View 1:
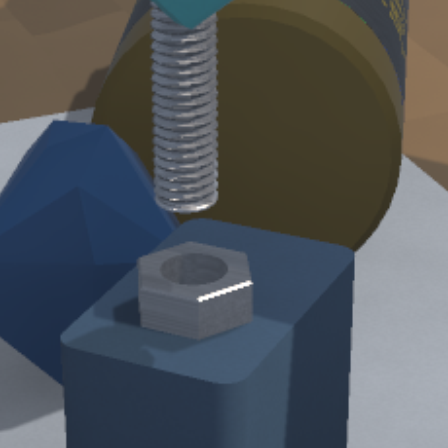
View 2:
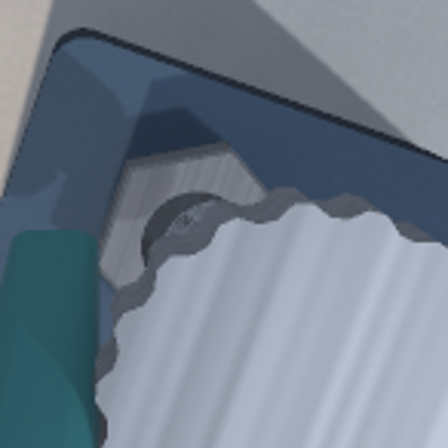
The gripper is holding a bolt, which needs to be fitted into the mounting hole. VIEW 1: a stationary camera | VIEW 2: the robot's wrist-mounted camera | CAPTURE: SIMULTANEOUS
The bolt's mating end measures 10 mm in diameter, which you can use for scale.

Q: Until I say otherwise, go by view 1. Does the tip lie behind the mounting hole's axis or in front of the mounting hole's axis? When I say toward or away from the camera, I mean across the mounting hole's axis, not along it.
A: Behind
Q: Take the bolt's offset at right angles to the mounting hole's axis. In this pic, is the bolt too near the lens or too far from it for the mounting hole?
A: Too far
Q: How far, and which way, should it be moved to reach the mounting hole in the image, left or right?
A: 1.1 mm right
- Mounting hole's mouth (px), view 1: (193, 268)
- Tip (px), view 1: (186, 200)
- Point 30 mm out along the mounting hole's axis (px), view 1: (191, 90)
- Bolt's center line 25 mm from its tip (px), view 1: (184, 46)
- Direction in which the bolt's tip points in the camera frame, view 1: [0.05, 0.85, 0.53]
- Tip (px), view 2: (214, 253)
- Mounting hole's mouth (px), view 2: (196, 246)
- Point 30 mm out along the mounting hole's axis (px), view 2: (224, 305)
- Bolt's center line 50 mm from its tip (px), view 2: (289, 383)
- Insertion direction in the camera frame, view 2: [0.01, -0.21, 0.98]
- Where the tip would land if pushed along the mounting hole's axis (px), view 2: (204, 234)
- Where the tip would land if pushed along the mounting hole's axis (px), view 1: (187, 266)
